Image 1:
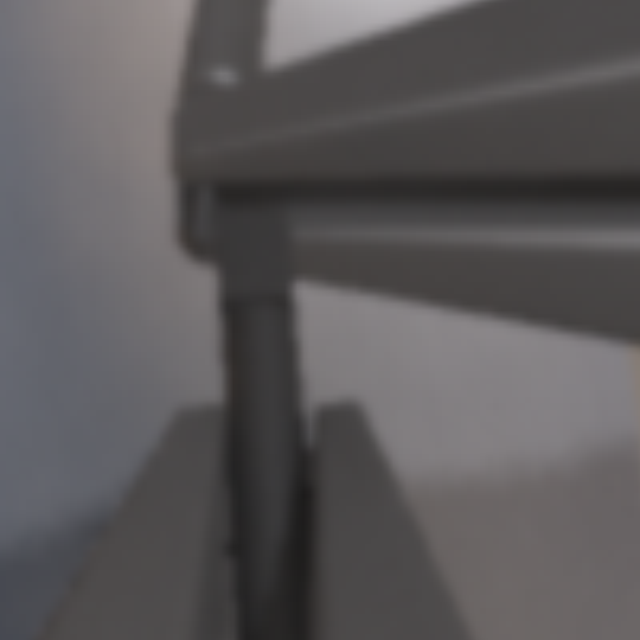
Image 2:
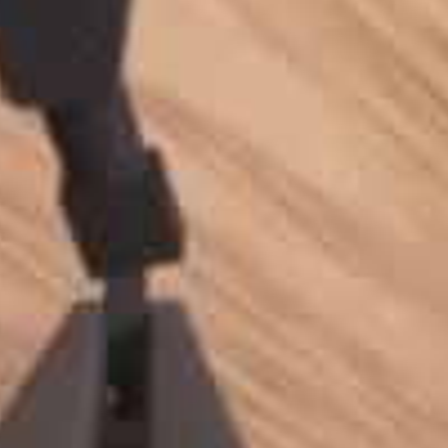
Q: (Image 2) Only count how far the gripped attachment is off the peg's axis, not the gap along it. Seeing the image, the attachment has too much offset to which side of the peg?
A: The right
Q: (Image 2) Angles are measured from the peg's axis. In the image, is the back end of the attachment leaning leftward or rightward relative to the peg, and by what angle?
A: Leftward, 15°
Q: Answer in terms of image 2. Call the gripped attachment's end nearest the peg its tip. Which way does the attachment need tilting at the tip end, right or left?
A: Left
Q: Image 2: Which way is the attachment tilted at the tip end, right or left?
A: Right
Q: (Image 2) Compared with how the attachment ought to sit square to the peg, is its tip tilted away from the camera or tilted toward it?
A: Away from the camera
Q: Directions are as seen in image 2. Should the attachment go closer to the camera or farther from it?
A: Farther
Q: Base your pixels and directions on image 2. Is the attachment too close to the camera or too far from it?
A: Too close
